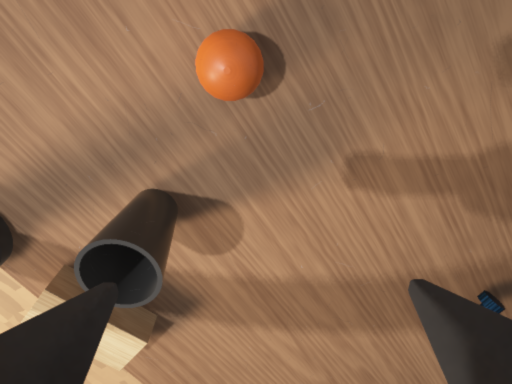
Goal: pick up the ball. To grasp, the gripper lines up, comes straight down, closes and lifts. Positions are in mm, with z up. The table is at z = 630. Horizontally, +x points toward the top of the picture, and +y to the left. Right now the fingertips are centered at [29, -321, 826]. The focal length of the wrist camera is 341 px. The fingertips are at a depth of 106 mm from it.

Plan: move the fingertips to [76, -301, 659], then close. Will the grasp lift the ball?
Yes.
